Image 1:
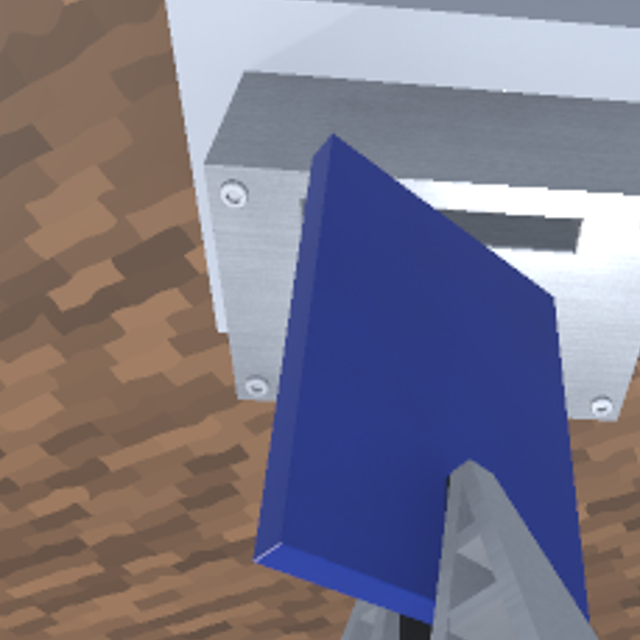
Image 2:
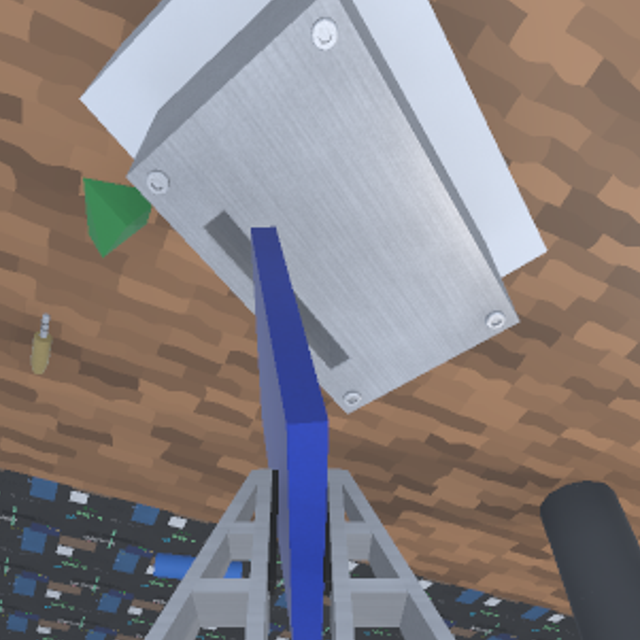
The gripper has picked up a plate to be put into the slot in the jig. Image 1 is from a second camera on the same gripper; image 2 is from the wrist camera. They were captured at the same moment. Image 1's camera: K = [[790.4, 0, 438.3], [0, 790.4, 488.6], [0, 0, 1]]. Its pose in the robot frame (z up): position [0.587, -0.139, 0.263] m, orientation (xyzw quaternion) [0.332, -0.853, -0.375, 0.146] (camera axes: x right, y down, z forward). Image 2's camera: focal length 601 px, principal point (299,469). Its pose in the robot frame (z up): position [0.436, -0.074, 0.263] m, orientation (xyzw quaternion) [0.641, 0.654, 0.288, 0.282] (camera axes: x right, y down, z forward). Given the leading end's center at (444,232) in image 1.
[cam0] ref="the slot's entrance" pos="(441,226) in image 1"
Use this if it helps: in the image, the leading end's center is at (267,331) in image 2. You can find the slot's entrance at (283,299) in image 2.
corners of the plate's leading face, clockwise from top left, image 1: (332,132), (554,296), (532,312), (312,156)
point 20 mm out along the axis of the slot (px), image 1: (442,280)
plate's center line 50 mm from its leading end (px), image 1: (444,440)
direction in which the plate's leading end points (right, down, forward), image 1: [0.00, -0.84, 0.54]
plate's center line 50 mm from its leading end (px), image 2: (288,444)
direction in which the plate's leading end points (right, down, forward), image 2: [-0.13, -0.65, 0.75]
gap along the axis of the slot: 11 mm
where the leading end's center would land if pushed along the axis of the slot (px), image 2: (269,308)
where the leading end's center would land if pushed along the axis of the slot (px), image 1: (443,203)

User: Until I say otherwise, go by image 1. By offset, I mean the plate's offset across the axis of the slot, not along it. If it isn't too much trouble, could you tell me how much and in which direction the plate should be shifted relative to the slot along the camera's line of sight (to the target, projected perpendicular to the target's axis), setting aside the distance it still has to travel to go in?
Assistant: 5 mm away from the camera

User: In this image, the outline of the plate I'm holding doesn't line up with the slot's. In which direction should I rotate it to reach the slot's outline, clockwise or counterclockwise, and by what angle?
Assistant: Counterclockwise, 37°.

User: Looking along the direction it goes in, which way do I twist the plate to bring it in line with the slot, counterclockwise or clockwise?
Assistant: Twist it 37° counterclockwise.

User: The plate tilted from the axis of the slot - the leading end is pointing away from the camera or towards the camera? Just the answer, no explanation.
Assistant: towards

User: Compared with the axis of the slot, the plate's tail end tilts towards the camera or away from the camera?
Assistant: away
